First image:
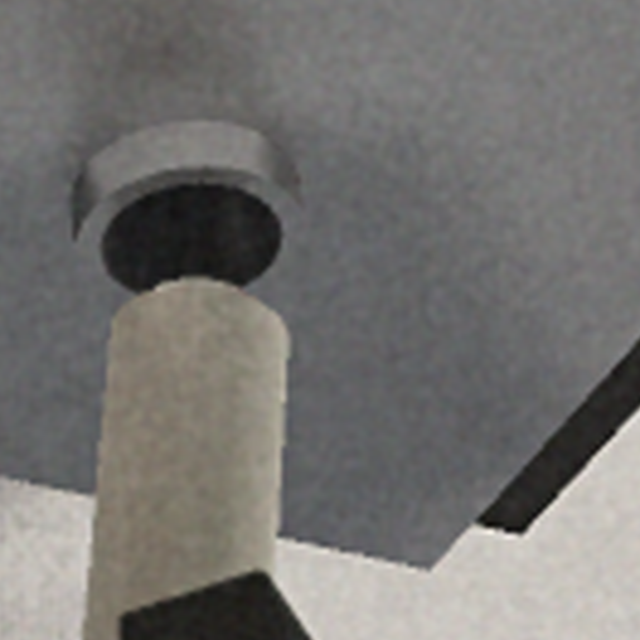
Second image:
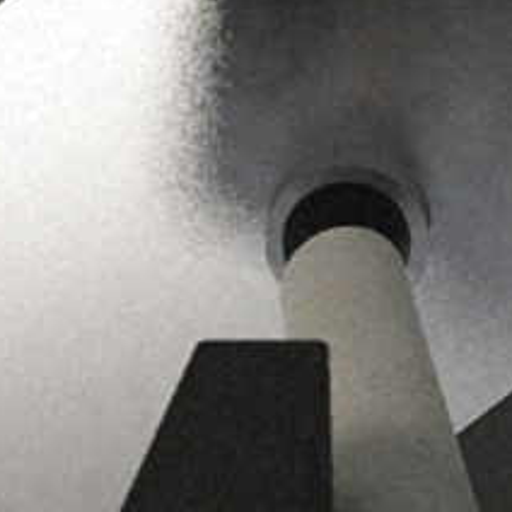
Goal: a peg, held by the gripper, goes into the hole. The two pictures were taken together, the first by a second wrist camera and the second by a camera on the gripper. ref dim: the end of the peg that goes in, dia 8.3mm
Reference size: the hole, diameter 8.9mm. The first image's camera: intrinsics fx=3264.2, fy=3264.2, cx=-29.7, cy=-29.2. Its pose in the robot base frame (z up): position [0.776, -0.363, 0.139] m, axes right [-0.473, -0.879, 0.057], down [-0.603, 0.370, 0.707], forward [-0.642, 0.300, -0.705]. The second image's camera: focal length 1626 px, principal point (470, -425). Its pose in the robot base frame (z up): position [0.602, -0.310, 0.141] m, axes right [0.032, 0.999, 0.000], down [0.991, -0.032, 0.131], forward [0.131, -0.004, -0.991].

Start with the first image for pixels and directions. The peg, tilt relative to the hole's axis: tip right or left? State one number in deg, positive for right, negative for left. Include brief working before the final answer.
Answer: Tip at (201, 314)
10 mm back along its center line: (187, 499)
If it were straight, that would be at (224, 487)
The difference has a component of 39.2 px left
At about 22.09 px/mm, that's 39.2 / 22.09 = 1.8 mm
Its rear end leans asin(1.8 / 10) = 10° that way, so its tip points right
=> +10
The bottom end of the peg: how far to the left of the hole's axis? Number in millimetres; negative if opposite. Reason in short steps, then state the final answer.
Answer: Tip at (201, 314), hole at (191, 243)
Gap along the axis ≈ 4.4 mm
Pushed straight in, it lands at (191, 243)
Its miss has a component of 0.1 px right
Scale that way ≈ 20.73 px/mm
Offset = 0.1 / 20.73 = 0.0 mm
=> 0.0
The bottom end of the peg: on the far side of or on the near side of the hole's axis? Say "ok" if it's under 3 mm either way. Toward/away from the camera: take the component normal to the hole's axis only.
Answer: ok
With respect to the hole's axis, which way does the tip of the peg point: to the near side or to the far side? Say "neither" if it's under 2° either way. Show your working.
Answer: If it were straight, the peg would be seen about 52° from end-on
It's seen about 57° from end-on
Its rear end leans 57 - 52 = 5° to the far side, so its tip points to the near side
=> near side
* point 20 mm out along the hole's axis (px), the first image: (239, 591)
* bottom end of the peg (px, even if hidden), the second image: (341, 278)
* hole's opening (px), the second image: (346, 242)
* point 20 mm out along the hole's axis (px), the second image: (319, 434)
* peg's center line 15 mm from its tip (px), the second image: (372, 418)
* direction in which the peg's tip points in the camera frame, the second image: [-0.20, -0.10, 0.98]
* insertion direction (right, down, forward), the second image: [0.00, -0.13, 0.99]
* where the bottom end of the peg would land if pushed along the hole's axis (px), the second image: (346, 242)
